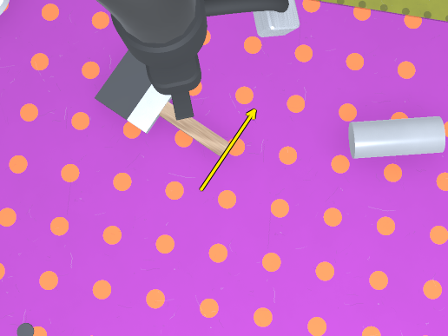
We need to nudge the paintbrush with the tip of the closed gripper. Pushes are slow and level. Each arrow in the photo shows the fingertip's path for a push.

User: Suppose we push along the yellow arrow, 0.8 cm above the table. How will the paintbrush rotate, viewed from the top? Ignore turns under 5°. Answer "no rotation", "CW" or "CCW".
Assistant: CCW
